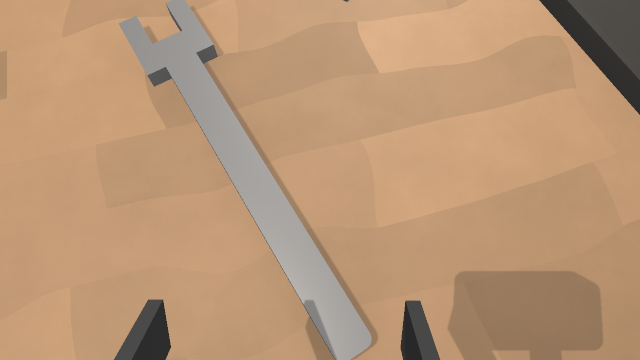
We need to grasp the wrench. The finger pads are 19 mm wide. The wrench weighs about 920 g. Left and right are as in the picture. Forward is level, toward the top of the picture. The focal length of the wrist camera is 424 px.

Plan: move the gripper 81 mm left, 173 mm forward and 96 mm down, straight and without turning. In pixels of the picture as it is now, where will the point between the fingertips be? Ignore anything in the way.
[183, 64]

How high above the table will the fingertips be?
33 mm

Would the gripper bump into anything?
No.

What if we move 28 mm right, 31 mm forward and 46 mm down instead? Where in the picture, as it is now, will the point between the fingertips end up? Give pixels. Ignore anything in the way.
[357, 255]

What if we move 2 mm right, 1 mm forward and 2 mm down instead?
[290, 320]

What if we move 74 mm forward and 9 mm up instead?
[289, 106]
